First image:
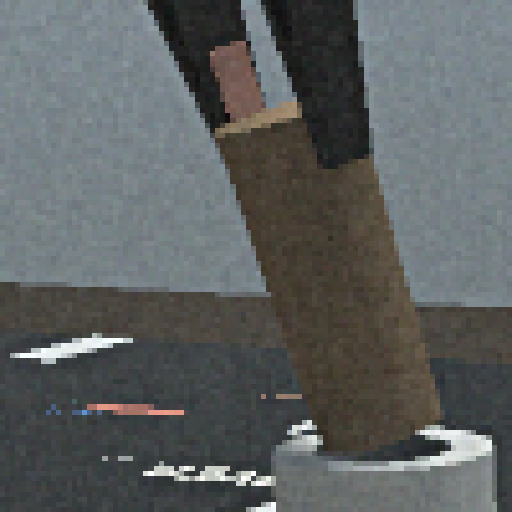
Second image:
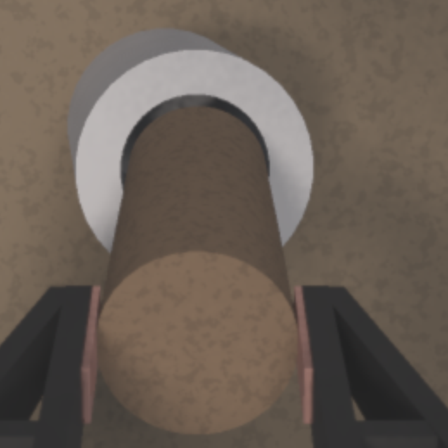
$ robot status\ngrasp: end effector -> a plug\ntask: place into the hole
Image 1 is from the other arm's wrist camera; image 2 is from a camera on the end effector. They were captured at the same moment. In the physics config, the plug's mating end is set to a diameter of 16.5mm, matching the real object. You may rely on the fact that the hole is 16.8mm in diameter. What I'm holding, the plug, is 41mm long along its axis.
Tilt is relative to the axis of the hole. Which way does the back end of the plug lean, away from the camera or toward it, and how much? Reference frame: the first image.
Toward the camera, 2.2 degrees.

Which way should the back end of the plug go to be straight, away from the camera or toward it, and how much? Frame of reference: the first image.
Away from the camera, 2.2 degrees.

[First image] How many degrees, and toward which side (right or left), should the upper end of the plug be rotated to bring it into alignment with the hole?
14.4° to the right

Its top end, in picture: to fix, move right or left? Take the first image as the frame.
right
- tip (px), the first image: (382, 431)
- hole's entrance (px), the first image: (382, 448)
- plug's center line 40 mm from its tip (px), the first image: (285, 116)
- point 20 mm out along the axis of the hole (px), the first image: (375, 284)
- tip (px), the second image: (197, 171)
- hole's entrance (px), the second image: (195, 168)
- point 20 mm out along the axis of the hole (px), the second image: (215, 197)
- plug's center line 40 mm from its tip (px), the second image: (197, 341)
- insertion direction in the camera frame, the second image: [-0.10, -0.06, 0.99]
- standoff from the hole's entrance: 2.1 mm
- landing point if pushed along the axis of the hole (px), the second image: (195, 168)
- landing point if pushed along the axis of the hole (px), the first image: (383, 448)
